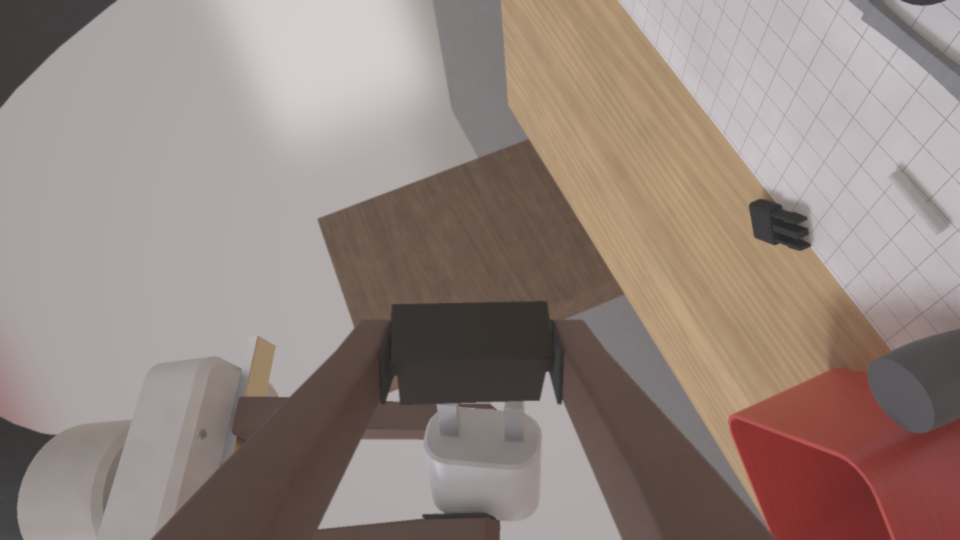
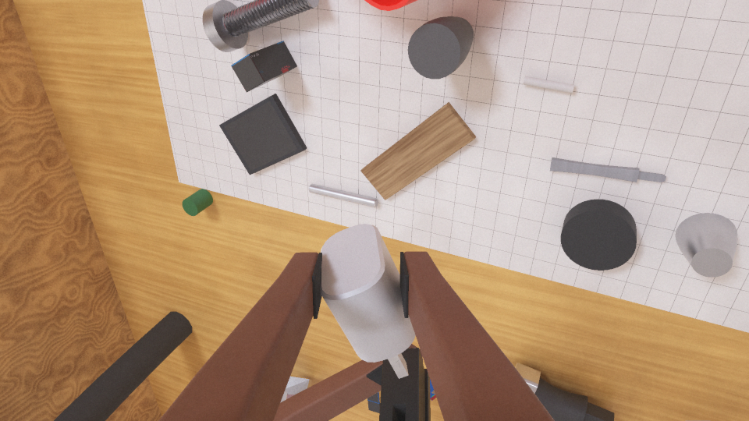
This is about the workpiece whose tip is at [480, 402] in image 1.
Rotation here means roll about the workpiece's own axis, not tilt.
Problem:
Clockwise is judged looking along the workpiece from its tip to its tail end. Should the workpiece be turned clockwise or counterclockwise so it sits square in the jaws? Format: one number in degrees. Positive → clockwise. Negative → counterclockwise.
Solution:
-4
